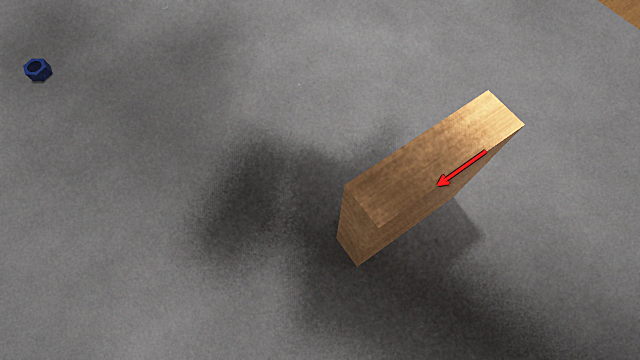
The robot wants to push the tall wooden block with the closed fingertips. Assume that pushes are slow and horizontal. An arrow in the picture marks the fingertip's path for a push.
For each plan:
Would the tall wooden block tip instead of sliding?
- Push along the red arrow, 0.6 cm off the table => No.
